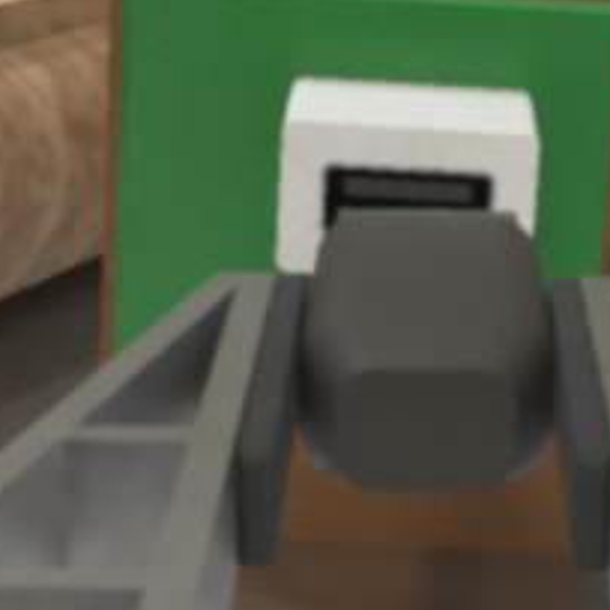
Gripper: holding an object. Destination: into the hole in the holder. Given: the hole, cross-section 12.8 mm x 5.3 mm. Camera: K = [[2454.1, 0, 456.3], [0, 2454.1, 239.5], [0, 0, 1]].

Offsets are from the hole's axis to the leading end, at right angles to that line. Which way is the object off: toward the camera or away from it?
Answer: Toward the camera, 3.2 mm.
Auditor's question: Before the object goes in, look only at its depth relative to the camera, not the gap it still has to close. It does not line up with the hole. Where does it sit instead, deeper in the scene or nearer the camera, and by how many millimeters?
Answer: Nearer the camera, 3.2 mm
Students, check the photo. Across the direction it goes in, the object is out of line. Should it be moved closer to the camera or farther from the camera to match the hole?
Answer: Farther
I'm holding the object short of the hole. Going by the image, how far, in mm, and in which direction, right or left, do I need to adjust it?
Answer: 1.5 mm, left
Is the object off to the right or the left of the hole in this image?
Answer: The right
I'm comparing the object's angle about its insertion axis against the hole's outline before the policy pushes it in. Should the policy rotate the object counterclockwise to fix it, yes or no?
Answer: No.
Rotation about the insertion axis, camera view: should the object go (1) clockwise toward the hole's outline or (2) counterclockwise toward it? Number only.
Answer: 1
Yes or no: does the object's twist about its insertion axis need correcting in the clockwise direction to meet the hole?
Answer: Yes
